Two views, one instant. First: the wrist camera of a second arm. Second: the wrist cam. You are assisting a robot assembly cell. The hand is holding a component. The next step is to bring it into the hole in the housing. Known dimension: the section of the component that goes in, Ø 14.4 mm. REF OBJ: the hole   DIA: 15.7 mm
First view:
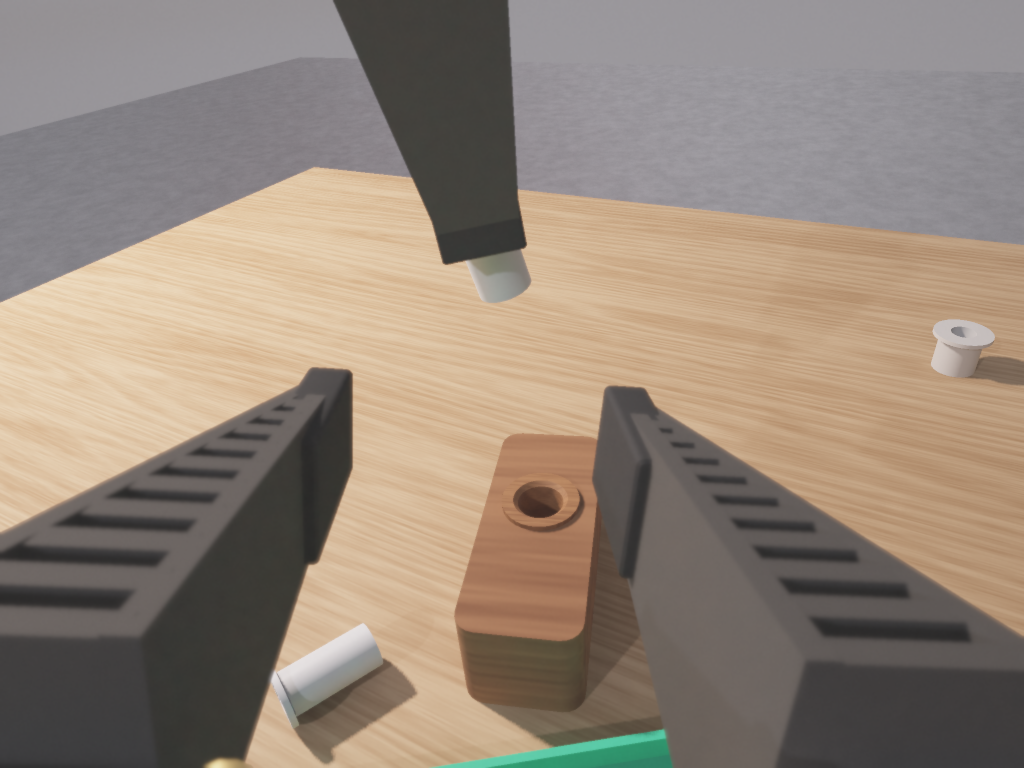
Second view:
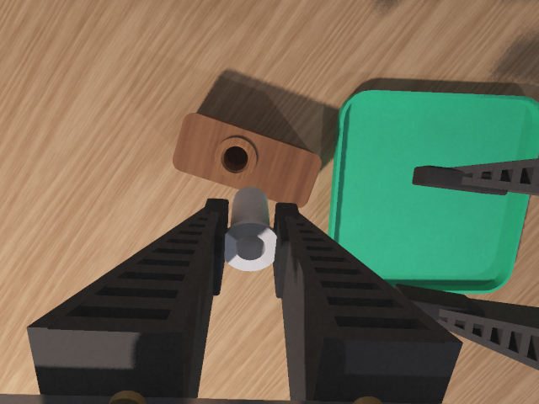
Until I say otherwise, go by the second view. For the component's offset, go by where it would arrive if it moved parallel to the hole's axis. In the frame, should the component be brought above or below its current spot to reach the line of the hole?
Above
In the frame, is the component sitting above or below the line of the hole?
Below
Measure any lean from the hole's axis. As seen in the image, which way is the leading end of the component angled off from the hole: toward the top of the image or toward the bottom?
top
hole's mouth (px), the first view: (540, 498)
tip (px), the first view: (505, 287)
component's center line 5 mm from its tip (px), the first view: (499, 271)
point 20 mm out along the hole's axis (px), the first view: (537, 453)
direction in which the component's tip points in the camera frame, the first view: [0.31, 0.77, 0.55]
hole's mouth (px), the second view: (235, 158)
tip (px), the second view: (250, 202)
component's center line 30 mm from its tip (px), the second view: (250, 245)
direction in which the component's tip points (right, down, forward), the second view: [-0.05, -0.48, 0.88]
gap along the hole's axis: 85.2 mm
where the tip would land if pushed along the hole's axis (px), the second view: (250, 169)
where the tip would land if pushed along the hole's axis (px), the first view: (524, 521)
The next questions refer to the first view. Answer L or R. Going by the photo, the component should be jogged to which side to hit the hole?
R
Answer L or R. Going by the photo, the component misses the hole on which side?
L
